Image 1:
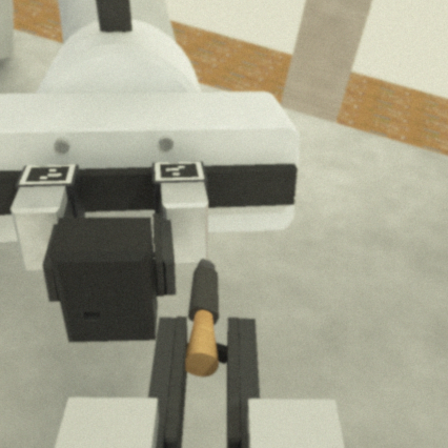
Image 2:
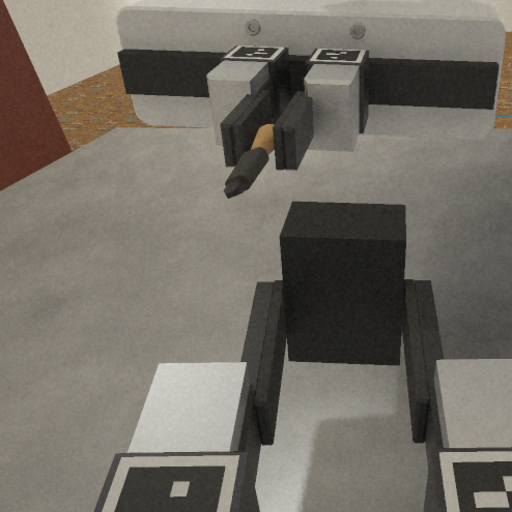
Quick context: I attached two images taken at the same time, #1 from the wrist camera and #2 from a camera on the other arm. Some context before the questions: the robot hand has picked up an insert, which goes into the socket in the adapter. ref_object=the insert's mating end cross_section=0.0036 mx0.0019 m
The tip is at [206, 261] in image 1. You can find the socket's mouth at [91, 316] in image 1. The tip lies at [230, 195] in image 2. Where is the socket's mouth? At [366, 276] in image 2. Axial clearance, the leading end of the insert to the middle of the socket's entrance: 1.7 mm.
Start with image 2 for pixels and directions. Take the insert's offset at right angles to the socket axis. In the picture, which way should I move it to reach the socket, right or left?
right
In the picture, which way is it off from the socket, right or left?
left
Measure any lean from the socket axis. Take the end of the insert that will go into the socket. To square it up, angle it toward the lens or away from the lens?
Toward the lens
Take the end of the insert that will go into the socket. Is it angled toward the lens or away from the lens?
Away from the lens
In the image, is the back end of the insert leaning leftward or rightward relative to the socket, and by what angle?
Rightward, 2.4°
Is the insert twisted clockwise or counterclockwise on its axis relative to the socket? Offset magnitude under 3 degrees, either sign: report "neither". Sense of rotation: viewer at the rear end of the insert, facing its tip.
Clockwise
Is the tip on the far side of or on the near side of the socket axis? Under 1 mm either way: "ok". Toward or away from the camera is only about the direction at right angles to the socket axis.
Near side
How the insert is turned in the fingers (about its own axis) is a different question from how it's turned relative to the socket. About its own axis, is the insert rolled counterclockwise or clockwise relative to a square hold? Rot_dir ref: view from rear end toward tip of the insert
Clockwise
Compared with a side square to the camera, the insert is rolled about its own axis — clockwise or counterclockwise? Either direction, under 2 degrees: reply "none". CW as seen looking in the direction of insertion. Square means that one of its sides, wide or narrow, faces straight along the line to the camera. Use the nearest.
Counterclockwise
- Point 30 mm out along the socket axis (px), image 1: [74, 414]
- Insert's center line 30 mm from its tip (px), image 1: [201, 353]
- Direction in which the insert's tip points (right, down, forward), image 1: [-0.02, -0.62, 0.78]
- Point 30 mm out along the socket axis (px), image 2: [372, 213]
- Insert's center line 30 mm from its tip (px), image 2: [267, 140]
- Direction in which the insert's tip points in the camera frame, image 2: [-0.10, 0.52, -0.85]
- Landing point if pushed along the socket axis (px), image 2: [228, 198]
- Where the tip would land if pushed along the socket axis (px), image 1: [206, 257]
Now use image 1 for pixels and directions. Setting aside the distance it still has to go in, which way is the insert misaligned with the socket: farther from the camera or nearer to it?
Nearer
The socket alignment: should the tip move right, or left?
Left
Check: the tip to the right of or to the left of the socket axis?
Right
